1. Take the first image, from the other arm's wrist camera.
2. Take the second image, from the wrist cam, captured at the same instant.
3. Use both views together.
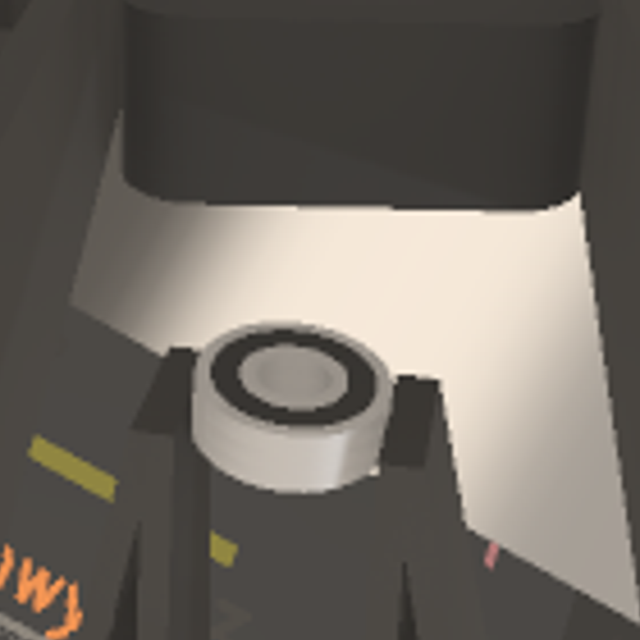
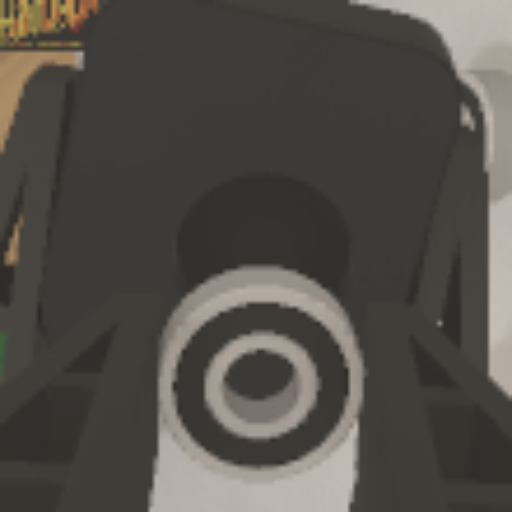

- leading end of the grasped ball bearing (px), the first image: [294, 376]
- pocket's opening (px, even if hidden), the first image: [306, 133]
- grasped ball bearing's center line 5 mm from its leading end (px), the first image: [289, 419]
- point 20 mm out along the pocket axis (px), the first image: [298, 330]
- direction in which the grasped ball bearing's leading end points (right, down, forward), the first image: [0.06, -0.89, -0.45]
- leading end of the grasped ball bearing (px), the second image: [257, 364]
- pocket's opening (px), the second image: [263, 262]
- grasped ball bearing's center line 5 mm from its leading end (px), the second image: [260, 382]
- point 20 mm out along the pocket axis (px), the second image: [259, 331]
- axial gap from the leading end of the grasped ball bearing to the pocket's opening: 23.9 mm
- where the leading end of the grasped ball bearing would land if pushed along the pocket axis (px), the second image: [262, 278]
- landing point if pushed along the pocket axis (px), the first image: [303, 140]

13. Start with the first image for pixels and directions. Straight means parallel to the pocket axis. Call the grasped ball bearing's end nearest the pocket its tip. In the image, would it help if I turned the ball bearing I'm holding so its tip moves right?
No

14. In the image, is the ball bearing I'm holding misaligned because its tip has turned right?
Yes

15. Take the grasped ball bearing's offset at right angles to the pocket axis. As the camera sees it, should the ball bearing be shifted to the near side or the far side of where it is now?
the far side

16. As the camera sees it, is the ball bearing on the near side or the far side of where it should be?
the near side

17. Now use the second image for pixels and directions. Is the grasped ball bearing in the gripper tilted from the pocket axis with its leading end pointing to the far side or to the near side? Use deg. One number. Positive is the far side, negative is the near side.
+3
